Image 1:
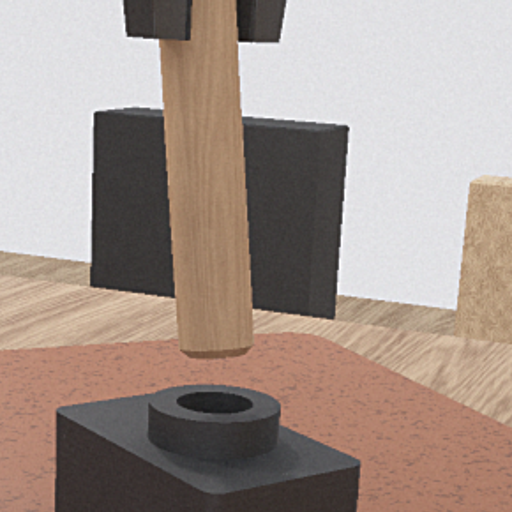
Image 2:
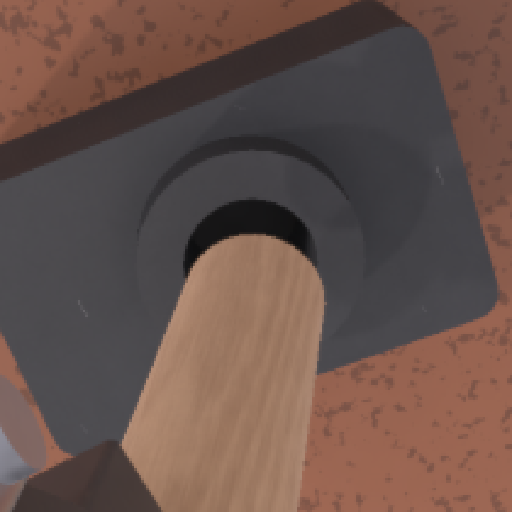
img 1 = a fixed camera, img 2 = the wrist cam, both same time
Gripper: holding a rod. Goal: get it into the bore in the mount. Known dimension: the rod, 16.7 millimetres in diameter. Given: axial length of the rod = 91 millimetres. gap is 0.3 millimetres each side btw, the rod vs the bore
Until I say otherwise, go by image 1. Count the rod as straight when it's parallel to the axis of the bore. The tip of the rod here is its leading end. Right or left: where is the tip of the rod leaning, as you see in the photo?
right
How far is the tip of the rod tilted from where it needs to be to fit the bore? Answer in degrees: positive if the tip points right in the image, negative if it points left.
+6°
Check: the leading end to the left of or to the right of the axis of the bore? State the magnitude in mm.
0 mm
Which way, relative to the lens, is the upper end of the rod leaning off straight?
Away from the lens
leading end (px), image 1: (217, 355)
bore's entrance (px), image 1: (214, 402)
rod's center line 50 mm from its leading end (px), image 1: (203, 124)
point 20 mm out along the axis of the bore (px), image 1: (219, 315)
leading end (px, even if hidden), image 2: (255, 294)
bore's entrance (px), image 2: (250, 264)
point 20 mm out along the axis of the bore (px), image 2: (260, 321)
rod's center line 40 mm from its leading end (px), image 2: (209, 470)
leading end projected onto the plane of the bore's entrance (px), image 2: (250, 265)
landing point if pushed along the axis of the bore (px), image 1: (214, 402)
